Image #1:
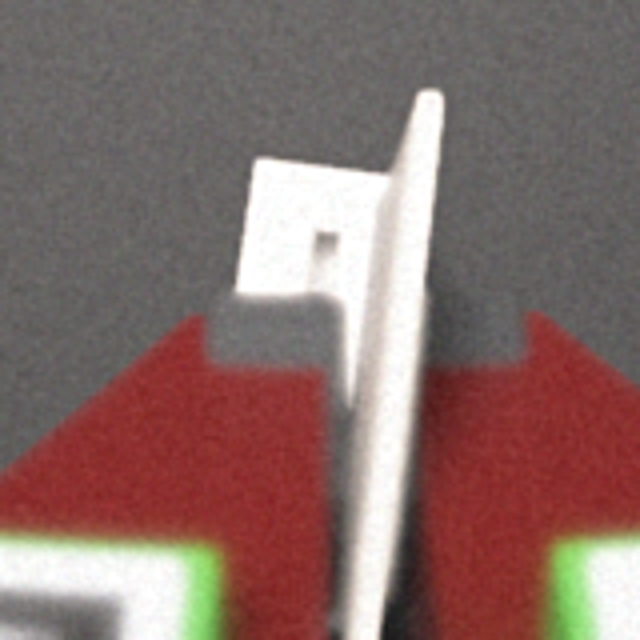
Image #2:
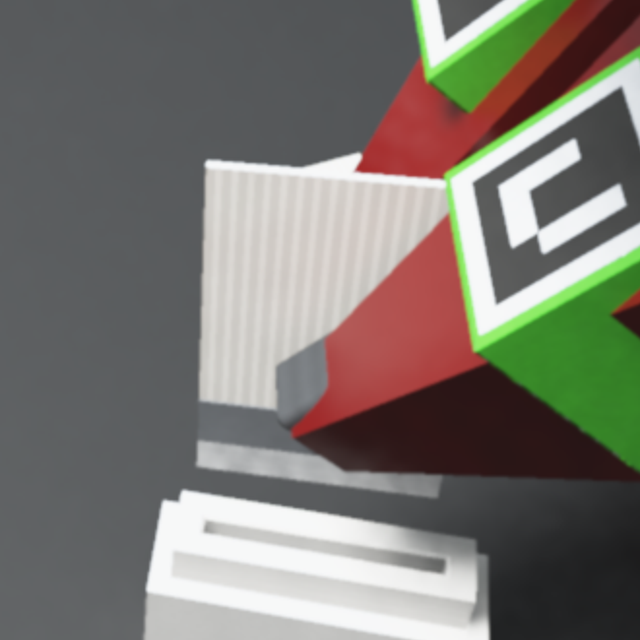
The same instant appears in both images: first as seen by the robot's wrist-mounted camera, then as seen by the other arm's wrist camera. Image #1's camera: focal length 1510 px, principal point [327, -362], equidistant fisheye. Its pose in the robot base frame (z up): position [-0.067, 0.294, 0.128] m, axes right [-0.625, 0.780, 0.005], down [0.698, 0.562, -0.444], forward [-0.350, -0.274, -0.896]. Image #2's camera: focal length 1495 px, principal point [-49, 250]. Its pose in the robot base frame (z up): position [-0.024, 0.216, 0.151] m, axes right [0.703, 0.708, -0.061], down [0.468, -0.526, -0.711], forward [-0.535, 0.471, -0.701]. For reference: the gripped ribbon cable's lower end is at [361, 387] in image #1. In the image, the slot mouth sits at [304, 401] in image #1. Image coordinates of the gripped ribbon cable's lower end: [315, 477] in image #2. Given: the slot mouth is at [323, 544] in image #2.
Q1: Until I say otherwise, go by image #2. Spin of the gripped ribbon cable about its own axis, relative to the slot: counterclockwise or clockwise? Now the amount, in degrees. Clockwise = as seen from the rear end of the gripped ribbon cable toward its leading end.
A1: 1° counterclockwise
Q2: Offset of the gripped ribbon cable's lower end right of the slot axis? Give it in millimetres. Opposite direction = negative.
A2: -1.9
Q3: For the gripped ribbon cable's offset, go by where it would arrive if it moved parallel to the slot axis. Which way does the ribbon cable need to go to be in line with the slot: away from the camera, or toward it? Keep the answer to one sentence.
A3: It needs to go toward the camera.
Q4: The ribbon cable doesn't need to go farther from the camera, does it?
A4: No, it doesn't.
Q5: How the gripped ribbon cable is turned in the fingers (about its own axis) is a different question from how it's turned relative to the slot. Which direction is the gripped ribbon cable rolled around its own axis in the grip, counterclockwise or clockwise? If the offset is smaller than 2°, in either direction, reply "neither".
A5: clockwise
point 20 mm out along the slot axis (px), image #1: [300, 418]
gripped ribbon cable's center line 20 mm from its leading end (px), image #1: [375, 387]
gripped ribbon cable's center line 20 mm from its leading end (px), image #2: [332, 337]
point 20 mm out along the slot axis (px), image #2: [349, 415]
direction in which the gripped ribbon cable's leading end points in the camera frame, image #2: [0.10, 0.72, 0.69]
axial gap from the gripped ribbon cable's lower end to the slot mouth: 6.1 mm
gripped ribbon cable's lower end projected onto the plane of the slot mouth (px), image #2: [308, 513]
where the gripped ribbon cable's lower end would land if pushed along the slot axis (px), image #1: [358, 383]
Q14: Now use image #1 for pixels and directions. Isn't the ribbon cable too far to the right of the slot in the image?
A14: Yes
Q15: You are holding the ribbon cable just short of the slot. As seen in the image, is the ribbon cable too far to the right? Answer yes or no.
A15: Yes
